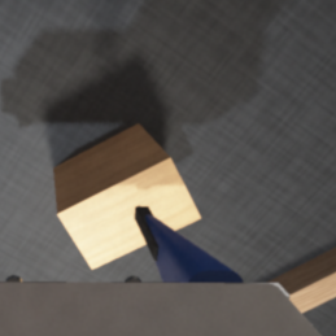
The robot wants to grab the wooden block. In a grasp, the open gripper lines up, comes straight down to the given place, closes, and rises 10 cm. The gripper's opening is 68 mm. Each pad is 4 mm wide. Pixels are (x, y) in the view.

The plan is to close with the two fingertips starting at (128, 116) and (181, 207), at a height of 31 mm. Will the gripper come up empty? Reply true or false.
false
